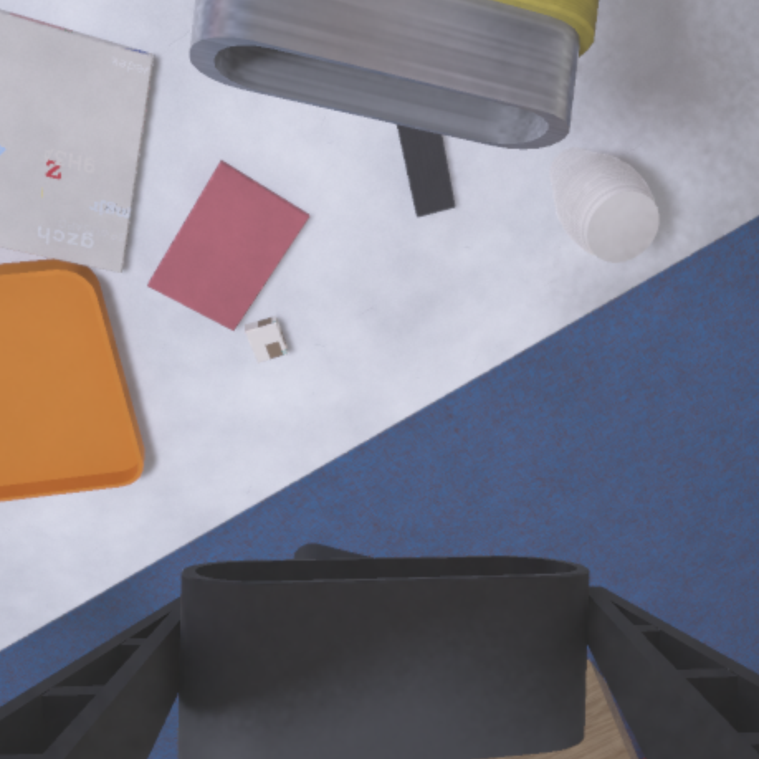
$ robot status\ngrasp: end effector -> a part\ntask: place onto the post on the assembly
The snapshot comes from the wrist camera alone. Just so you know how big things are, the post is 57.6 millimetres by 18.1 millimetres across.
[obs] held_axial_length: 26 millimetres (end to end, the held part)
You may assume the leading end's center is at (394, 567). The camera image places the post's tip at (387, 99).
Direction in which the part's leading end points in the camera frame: [0.03, -1.00, -0.03]
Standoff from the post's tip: 69.6 mm
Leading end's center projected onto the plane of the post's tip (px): (447, 111)

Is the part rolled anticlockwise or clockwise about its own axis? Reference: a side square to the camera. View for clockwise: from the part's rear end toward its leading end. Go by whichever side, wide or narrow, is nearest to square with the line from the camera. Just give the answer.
Clockwise

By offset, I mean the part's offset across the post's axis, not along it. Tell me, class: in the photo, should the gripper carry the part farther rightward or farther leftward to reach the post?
It should carry it farther leftward.

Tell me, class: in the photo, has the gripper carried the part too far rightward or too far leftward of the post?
It has carried it too far rightward.

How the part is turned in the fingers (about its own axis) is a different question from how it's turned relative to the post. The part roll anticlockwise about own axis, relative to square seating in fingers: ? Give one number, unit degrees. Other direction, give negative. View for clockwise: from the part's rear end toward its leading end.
-17

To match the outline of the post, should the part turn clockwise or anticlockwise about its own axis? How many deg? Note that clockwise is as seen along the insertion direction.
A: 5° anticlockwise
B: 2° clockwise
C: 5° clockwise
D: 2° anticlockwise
D
